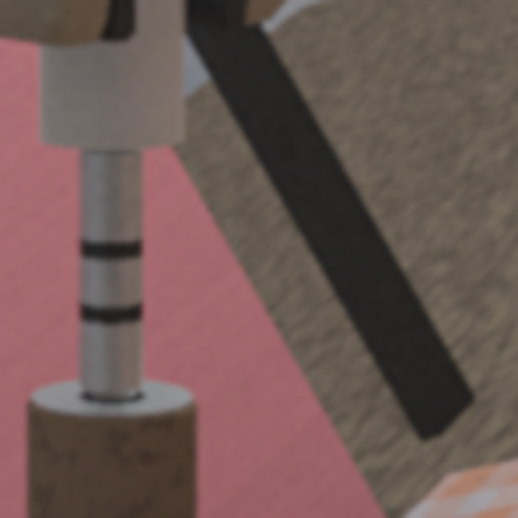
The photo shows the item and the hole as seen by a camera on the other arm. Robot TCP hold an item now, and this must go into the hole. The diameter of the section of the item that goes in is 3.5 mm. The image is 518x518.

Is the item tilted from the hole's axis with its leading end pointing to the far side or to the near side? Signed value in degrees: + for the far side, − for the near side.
0
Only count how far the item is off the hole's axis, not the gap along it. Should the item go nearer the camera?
No
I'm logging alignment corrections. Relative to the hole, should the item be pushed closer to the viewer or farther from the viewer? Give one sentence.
It should be pushed farther from the viewer.
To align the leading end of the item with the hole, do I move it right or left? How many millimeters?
0.0 mm
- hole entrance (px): [111, 397]
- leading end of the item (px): [111, 394]
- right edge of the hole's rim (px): [145, 397]
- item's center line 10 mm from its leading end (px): [111, 213]
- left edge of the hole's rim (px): [78, 397]
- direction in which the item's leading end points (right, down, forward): [0.00, 1.00, 0.03]
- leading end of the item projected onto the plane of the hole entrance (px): [111, 409]
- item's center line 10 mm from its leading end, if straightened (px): [111, 213]
